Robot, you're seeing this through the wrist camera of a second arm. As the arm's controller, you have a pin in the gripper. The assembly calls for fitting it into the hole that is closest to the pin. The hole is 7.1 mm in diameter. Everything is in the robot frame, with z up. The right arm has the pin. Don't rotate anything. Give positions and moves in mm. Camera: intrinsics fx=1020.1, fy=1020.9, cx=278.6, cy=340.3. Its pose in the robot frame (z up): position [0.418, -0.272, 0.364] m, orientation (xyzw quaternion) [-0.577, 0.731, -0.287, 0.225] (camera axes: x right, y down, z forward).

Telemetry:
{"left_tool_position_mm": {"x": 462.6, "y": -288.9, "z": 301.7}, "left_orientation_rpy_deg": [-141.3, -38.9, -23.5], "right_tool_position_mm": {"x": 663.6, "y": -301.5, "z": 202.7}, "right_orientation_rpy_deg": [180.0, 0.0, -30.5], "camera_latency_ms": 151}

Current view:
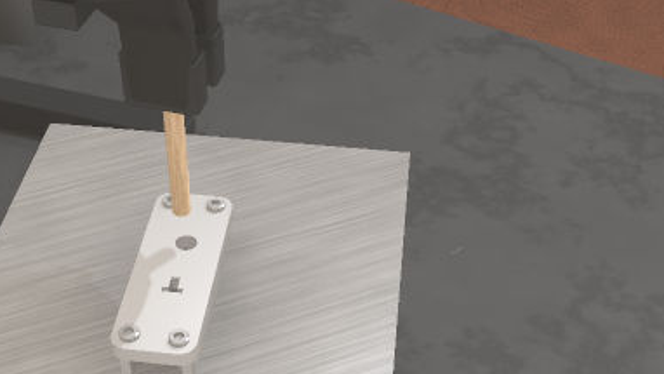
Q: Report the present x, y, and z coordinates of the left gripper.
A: {"x": 462.6, "y": -288.9, "z": 301.7}
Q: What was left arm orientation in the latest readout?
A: [-141.3, -38.9, -23.5]
